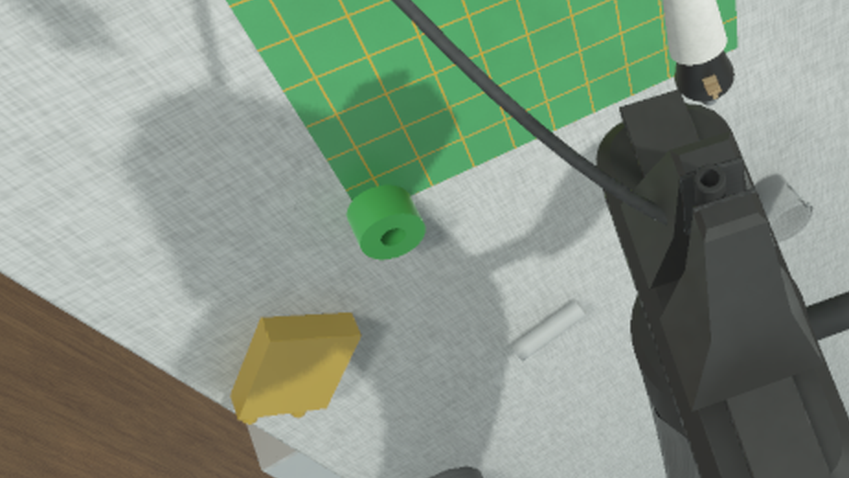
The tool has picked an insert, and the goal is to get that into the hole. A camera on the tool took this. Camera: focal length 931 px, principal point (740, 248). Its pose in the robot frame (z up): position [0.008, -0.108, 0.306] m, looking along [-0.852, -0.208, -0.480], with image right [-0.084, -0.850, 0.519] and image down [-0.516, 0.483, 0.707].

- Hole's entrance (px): (709, 178)
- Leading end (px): (709, 97)
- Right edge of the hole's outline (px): (719, 177)
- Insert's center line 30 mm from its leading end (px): (690, 10)
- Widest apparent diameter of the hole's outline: 20 px
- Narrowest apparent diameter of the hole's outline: 18 px
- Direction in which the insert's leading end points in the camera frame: [0.08, 0.36, 0.93]
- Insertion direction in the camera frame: [-0.02, 0.37, 0.93]
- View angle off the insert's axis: 31°
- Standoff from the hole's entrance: 20.7 mm
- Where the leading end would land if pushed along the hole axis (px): (710, 145)
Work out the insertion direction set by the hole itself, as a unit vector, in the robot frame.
[-0.98, 0.00, -0.19]
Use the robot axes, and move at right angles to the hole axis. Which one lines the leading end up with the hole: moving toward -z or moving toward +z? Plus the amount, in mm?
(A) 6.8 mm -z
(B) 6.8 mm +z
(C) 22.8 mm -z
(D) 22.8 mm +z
B
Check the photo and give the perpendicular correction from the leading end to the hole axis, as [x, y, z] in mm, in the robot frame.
[-1.3, 4.4, 6.8]
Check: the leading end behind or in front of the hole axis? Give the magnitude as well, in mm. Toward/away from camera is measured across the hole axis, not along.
Behind, 8.2 mm
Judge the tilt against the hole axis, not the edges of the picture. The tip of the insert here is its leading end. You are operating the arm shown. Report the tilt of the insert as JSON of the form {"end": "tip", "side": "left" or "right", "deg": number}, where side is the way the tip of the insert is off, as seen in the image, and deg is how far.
{"end": "tip", "side": "right", "deg": 5}
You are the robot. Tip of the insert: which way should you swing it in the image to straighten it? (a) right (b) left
b
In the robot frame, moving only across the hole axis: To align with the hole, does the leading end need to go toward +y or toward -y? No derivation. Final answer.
+y
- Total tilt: 5°
